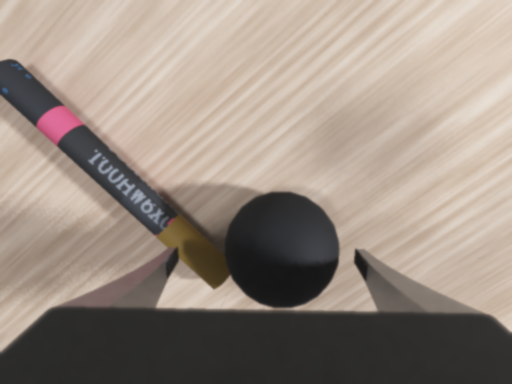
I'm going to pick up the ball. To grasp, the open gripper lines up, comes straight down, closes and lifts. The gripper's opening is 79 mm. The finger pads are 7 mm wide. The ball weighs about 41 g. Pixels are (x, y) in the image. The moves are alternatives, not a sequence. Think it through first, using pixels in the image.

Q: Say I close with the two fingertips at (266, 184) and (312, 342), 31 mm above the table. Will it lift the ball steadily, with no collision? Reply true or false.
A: Way in: clear.
The fingers overlap it by 19 mm from their tips.
Width at the pads: 47 mm
Once gripped, the pads press on it about 10° from head-on.
Weight: about 41 g
Center of mass: (281, 247), 2 mm horizontally from the middle of where it's gripped
The pads can hold that.
Answer: true

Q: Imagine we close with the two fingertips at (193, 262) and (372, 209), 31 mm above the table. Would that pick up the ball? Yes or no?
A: Way in: clear.
The fingers overlap it by 19 mm from their tips.
Width at the pads: 47 mm
Once gripped, the pads press on it about 20° from head-on.
Weight: about 41 g
Center of mass: (281, 247), 8 mm horizontally from the middle of where it's gripped
The pads can hold that.
Answer: Yes

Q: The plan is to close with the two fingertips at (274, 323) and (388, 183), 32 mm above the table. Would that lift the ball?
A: Way in: clear.
The fingers overlap it by 14 mm from their tips.
They meet a corner or a slope.
That's too steep for friction to hold.
Answer: No

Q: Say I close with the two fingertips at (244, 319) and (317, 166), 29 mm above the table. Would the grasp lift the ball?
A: Way in: clear.
The fingers overlap it by 22 mm from their tips.
Width at the pads: 49 mm
Once gripped, the pads press on it about 10° from head-on.
Weight: about 41 g
Center of mass: (281, 247), 2 mm horizontally from the middle of where it's gripped
The pads can hold that.
Answer: Yes.

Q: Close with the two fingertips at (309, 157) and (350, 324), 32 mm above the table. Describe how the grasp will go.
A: Way in: clear.
The fingers overlap it by 11 mm from their tips.
They meet a corner or a slope.
That's too steep for friction to hold.
Answer: It slips out as the fingers close.
